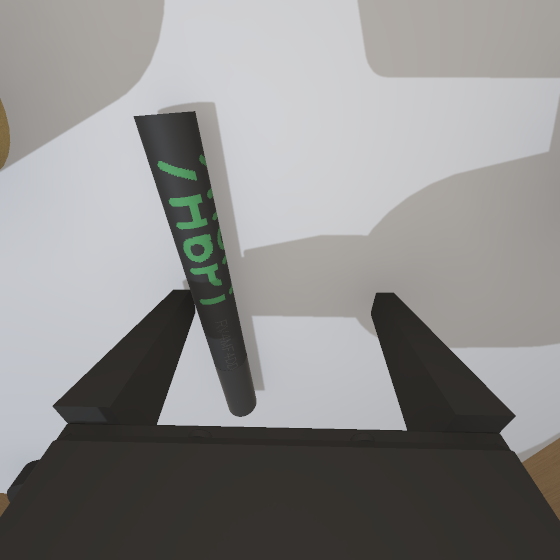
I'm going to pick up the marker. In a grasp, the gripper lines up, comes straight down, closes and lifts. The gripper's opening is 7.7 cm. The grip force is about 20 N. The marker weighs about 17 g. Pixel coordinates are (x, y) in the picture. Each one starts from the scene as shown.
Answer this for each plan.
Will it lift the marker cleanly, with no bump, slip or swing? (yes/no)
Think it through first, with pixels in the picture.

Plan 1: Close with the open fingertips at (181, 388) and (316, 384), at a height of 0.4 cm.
Way in: clear.
The fingers overlap it by 1.2 cm from their tips.
Width at the pads: 1.6 cm
Once gripped, the pads press on it head-on.
Weight: about 17 g
Center of mass: (217, 310), 6.0 cm horizontally from the middle of where it's gripped
The pads can hold that.
Answer: yes

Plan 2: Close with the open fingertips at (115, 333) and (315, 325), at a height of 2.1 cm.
Way in: clear.
Between the pads: nothing. They close 0.5 cm short of it.
Answer: no

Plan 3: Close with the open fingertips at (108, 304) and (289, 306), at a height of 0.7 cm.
Way in: clear.
The fingers overlap it by 0.9 cm from their tips.
Width at the pads: 1.5 cm
Once gripped, the pads press on it head-on.
Weight: about 17 g
Center of mass: (217, 310), 0.2 cm horizontally from the middle of where it's gripped
The pads can hold that.
Answer: yes

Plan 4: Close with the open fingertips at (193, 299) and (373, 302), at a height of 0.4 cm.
Way in: clear.
The fingers overlap it by 1.2 cm from their tips.
Width at the pads: 1.5 cm
Once gripped, the pads press on it head-on.
Weight: about 17 g
Center of mass: (217, 310), 0.3 cm horizontally from the middle of where it's gripped
The pads can hold that.
Answer: yes

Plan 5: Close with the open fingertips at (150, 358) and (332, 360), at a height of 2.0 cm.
Way in: clear.
Between the pads: nothing. They close 0.4 cm short of it.
Answer: no

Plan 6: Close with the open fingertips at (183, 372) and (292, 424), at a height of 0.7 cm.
Way in: clear.
The fingers overlap it by 0.9 cm from their tips.
They meet a corner or a slope.
That's too steep for friction to hold.
Answer: no
